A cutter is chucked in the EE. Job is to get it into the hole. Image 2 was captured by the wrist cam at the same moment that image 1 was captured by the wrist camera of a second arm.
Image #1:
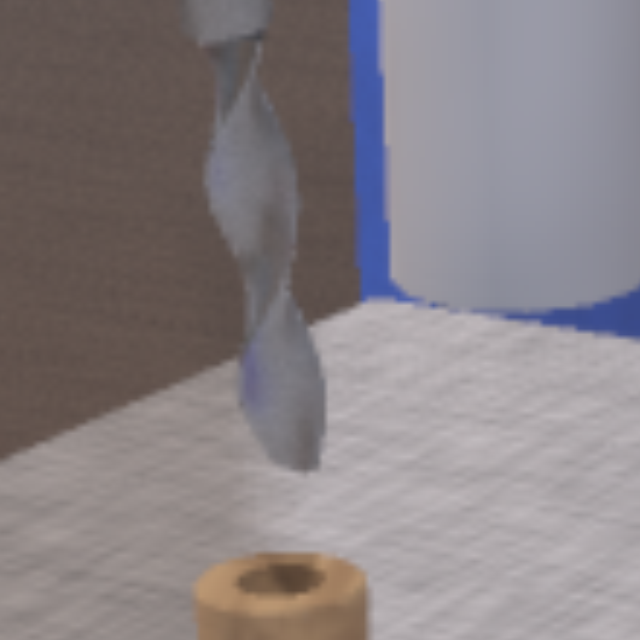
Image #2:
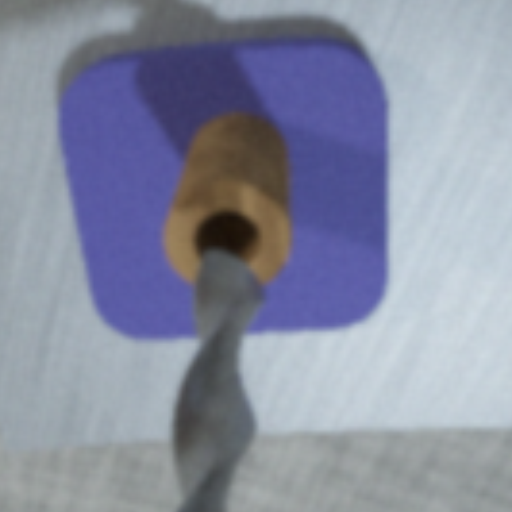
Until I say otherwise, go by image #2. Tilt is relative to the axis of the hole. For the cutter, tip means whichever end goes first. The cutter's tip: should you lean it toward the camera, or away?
away

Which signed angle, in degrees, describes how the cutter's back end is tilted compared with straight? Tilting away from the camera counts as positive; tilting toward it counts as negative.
+11°

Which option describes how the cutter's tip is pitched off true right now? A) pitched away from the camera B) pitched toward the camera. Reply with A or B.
B

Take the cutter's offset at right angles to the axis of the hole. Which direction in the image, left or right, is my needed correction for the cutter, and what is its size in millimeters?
Left, 1 mm

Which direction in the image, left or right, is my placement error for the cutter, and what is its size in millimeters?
Right, 1 mm

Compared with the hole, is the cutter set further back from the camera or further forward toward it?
Further forward

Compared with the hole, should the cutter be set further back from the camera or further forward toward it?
Further back
